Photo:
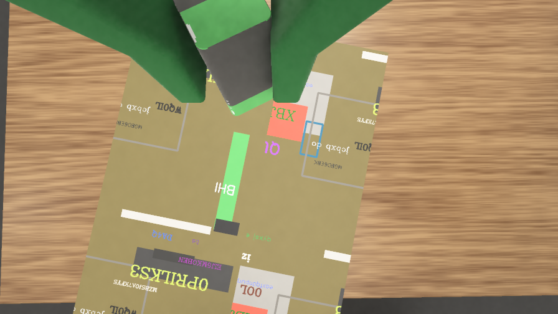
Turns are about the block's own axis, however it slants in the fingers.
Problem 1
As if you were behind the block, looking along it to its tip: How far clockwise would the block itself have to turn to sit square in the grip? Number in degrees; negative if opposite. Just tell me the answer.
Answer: 27
